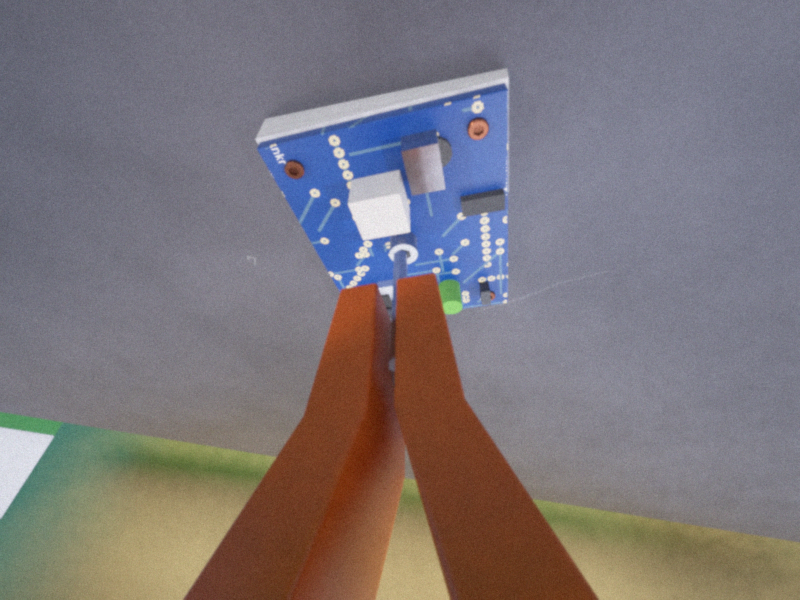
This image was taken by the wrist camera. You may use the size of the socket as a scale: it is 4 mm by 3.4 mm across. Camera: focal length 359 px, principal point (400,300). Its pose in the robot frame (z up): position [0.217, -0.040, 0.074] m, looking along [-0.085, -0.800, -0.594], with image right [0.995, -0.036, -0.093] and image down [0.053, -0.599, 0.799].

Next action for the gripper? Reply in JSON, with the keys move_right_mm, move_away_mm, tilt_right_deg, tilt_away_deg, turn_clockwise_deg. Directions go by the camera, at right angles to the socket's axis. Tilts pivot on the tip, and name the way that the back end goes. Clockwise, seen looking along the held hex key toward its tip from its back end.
{"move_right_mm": 0.7, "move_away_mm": 3.0, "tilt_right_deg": 0, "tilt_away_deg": 9, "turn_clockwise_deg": -5}

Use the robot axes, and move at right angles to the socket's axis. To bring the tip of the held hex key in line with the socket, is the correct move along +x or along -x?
+x

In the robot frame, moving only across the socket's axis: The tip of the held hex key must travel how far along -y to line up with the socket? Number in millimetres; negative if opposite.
3.1

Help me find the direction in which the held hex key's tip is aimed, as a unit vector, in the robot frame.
[-0.09, -0.17, -0.98]

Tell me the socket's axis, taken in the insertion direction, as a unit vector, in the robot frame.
[-0.09, -0.02, -1.00]
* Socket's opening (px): (403,254)
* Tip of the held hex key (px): (400,254)
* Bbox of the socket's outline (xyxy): [395, 249, 411, 260]
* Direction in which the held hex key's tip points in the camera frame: [0.01, -0.68, 0.73]
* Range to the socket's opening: 8.7 cm
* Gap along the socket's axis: 3.1 mm
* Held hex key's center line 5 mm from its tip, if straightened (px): (400,271)
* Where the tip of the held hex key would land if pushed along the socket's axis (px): (400,245)
